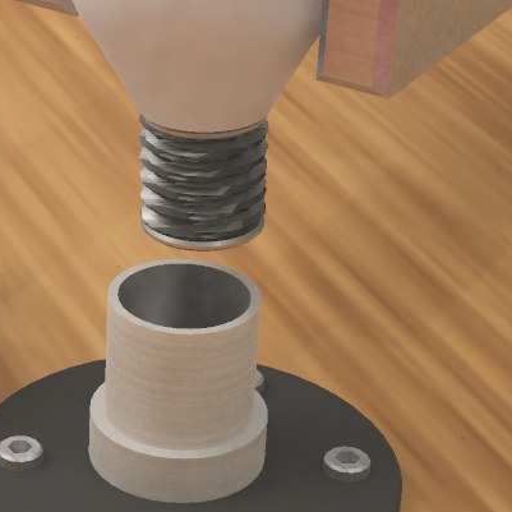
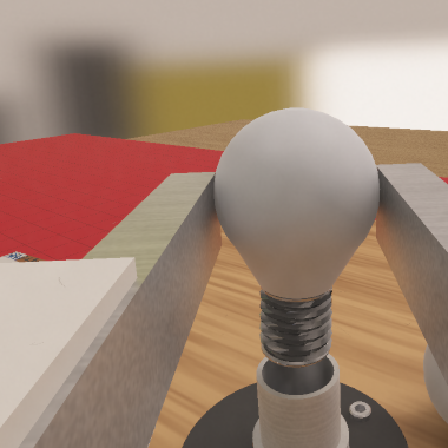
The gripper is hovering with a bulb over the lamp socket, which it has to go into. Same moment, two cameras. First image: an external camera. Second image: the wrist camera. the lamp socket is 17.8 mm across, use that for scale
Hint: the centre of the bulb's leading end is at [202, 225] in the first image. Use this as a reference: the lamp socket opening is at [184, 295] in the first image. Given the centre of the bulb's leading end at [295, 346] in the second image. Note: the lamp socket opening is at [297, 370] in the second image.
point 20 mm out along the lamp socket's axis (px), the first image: [191, 159]
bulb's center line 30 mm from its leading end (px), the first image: [205, 9]
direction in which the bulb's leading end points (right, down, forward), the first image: [0.02, 0.87, 0.49]
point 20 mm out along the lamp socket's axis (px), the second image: [294, 295]
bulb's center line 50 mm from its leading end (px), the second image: [297, 136]
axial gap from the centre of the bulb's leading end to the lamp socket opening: 9 mm
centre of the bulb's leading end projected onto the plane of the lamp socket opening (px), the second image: [297, 379]
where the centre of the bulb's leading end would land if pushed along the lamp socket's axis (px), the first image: [199, 284]

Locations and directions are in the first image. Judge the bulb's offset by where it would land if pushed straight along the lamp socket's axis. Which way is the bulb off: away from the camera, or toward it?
away

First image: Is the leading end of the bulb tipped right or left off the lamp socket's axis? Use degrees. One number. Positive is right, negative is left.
2

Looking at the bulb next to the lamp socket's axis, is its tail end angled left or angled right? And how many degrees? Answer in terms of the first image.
left, 2°

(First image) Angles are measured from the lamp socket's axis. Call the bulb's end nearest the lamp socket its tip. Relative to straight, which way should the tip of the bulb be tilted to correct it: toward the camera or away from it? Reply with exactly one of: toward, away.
away

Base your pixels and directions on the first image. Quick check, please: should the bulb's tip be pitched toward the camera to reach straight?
No

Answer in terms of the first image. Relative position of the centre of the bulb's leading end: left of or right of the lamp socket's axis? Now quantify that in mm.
right, 2 mm

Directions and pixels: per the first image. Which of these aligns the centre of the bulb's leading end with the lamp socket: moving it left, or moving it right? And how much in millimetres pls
left, 2 mm
